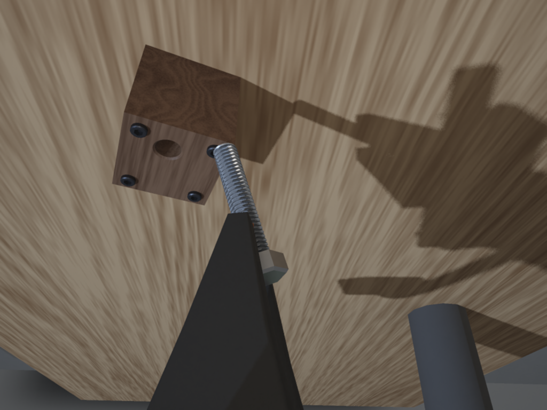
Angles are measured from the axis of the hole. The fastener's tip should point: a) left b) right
b
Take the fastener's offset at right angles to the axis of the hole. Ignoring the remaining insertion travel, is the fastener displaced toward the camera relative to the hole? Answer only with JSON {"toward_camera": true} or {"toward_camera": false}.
{"toward_camera": true}
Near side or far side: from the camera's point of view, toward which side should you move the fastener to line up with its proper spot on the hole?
Far side
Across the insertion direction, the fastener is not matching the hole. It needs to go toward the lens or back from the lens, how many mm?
Back from the lens, 9 mm.
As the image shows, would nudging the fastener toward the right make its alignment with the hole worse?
Yes
